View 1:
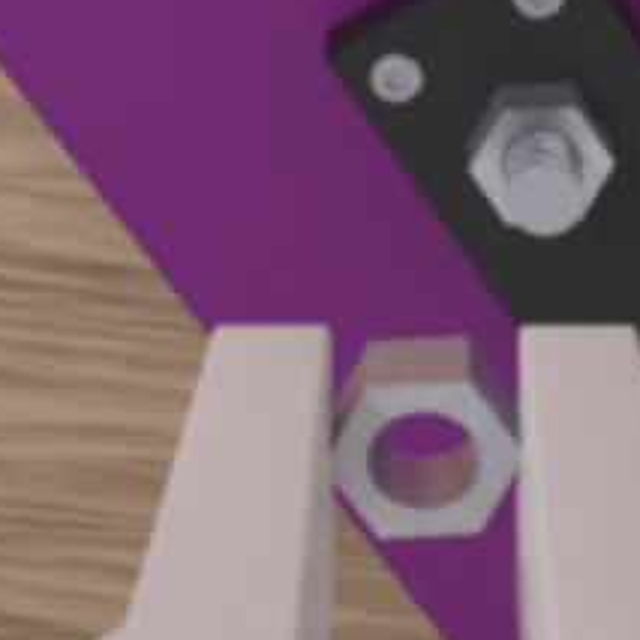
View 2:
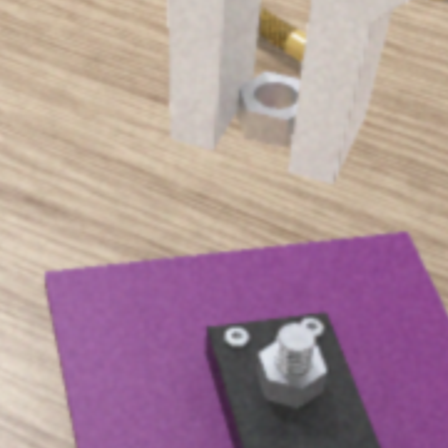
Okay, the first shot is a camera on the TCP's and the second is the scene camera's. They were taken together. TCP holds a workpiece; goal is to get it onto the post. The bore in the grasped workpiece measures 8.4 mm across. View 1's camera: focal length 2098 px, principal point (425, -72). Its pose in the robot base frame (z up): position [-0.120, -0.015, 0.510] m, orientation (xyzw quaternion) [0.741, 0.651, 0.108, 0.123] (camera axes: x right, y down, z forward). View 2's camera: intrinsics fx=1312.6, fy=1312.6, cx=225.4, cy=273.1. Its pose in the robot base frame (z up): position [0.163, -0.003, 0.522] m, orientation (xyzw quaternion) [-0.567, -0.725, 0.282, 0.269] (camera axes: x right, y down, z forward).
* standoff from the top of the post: 47.7 mm
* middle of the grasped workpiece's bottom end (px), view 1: (424, 410)
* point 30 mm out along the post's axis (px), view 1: (565, 358)
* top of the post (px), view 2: (296, 336)
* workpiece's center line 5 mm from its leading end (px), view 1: (423, 447)
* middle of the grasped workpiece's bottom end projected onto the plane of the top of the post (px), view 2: (251, 301)
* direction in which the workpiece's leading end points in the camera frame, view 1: [0.00, -0.32, 0.95]
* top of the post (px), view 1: (545, 201)
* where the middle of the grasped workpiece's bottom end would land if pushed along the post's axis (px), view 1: (424, 147)
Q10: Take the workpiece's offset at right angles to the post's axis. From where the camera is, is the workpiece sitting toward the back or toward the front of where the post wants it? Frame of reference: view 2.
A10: back
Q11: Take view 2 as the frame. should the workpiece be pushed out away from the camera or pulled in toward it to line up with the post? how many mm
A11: pulled in toward the camera, 8.4 mm
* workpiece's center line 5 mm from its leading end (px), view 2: (275, 103)
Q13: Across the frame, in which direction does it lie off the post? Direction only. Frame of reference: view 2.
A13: left
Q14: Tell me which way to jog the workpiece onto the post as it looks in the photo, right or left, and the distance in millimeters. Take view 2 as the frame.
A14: Right, 10.4 millimeters
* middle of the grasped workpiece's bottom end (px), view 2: (273, 124)
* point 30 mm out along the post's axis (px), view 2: (313, 230)
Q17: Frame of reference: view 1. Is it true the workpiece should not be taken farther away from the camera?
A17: No
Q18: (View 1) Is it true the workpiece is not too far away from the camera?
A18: Yes
